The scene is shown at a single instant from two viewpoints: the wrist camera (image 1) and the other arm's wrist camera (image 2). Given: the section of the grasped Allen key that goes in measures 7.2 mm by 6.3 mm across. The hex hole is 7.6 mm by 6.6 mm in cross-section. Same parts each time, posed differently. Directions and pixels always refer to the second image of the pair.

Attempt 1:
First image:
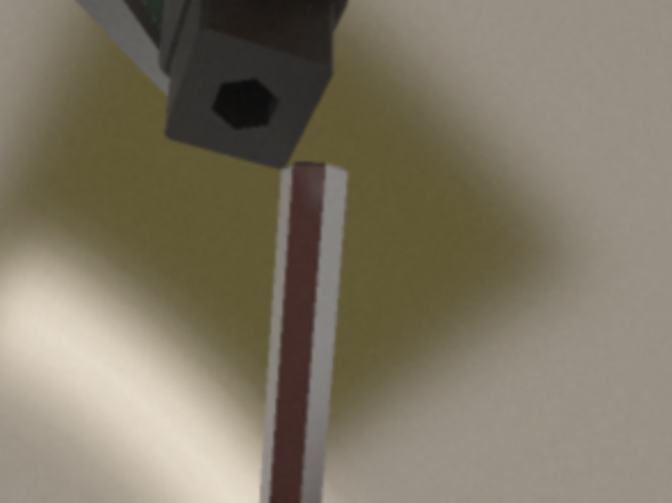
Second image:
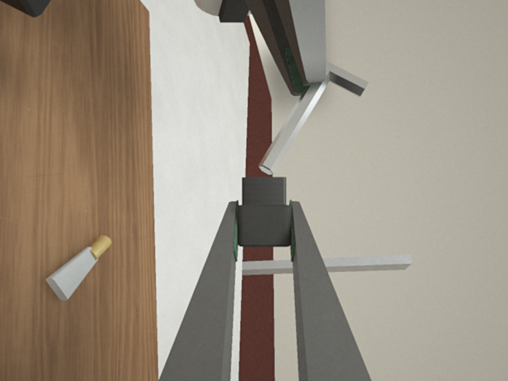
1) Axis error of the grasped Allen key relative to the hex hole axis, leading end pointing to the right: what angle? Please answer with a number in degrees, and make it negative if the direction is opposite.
-29.9
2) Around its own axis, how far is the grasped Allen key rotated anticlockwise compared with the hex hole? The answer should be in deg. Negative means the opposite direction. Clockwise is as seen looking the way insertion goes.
0.2
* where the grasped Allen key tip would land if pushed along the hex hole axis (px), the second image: (265, 183)

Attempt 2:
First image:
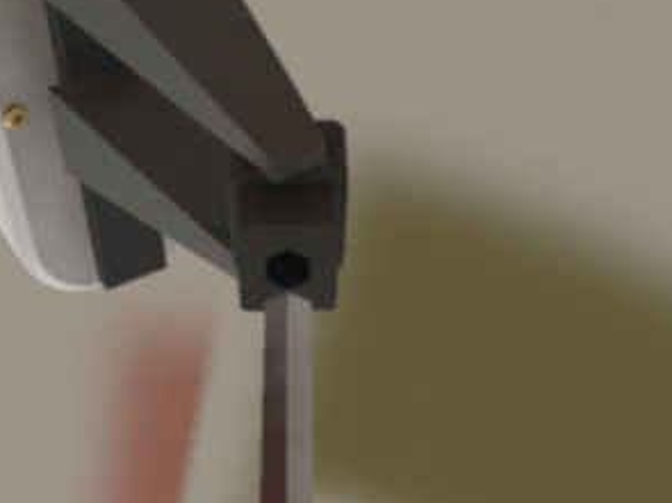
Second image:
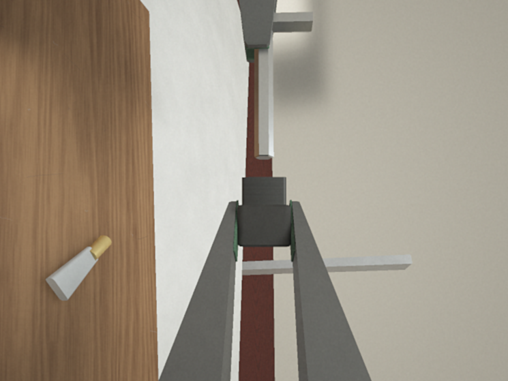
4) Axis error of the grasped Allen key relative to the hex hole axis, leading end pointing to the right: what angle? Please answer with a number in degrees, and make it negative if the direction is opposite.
0.1
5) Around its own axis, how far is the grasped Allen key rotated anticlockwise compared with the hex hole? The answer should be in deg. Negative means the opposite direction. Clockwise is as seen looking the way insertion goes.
0.0
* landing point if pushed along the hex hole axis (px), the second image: (264, 180)

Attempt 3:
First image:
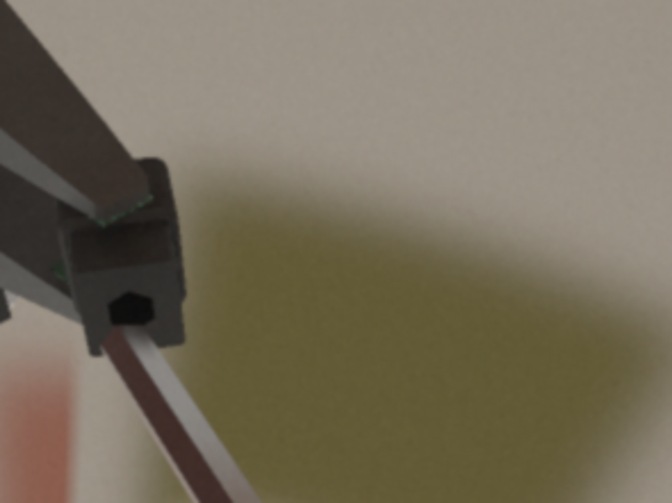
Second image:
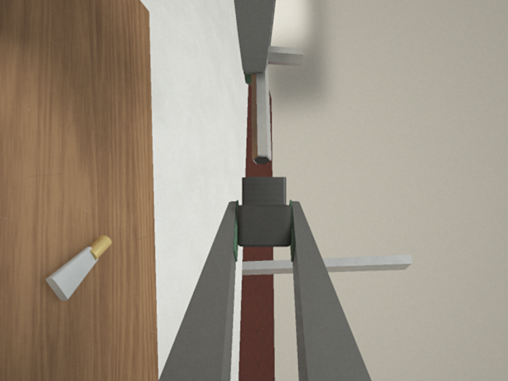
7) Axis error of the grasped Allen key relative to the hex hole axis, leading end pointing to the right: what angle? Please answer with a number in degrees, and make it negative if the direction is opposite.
1.1
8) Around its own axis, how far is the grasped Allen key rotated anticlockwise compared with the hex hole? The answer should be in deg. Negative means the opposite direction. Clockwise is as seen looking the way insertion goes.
6.9
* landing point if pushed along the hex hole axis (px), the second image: (261, 179)

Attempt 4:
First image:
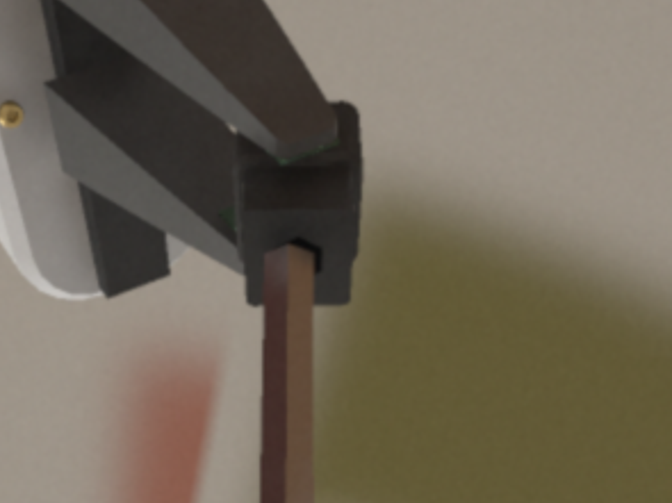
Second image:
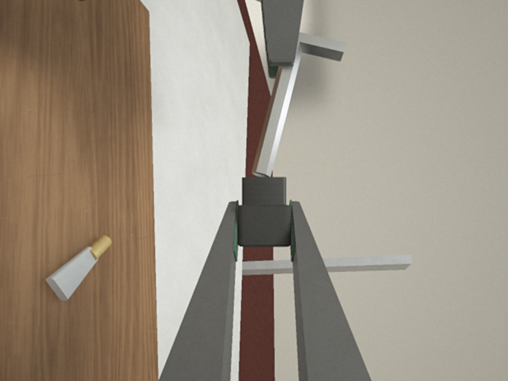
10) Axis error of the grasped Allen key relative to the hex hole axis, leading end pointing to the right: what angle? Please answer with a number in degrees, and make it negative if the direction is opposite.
-14.3
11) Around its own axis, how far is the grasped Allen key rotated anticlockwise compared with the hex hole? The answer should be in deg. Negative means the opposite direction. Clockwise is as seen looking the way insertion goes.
0.8
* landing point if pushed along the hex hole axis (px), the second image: (260, 179)

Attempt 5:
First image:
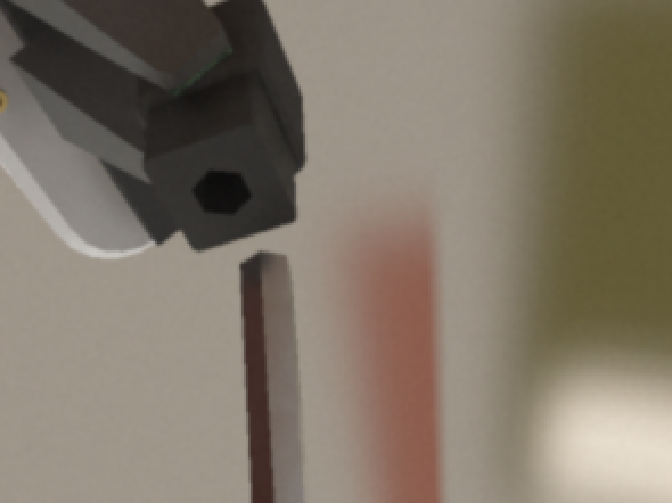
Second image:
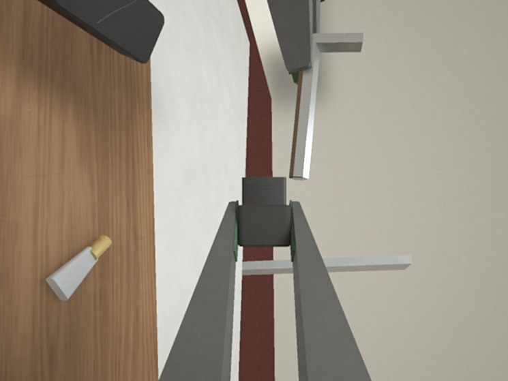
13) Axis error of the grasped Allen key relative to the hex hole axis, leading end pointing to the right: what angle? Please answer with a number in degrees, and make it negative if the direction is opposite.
-6.0
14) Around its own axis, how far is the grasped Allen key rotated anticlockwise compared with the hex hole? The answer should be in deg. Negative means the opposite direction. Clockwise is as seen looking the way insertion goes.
-8.8
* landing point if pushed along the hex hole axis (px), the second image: (298, 180)

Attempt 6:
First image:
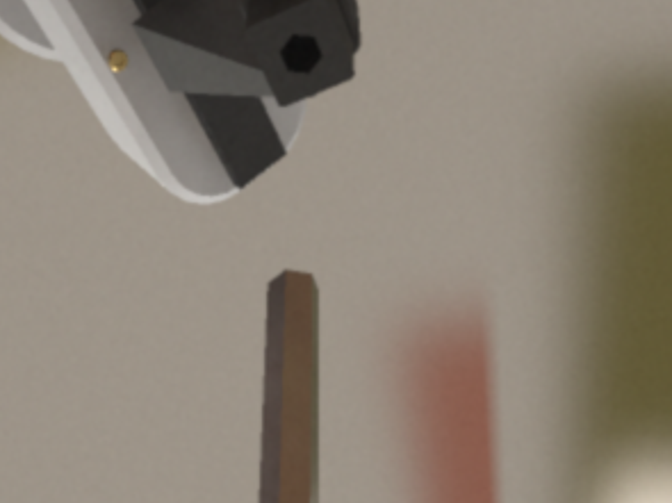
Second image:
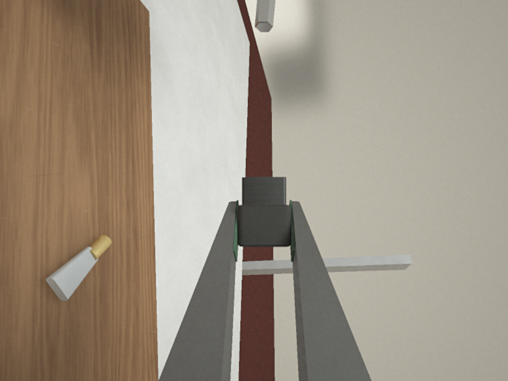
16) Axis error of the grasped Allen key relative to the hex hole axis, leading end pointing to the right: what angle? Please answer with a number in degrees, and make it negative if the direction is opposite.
-5.2
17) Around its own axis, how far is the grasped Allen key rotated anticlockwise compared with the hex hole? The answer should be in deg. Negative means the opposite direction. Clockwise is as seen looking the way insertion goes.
-6.4
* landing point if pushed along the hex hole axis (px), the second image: (264, 179)
